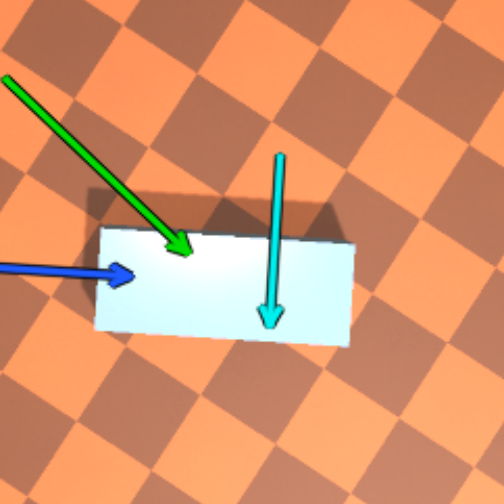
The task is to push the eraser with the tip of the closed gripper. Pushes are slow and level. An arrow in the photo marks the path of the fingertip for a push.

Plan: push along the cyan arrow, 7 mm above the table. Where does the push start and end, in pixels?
From [280, 156] to [269, 324]

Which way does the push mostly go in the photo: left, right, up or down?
down

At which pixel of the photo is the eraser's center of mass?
[224, 283]

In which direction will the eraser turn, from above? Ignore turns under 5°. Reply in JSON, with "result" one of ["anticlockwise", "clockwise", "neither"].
{"result": "clockwise"}
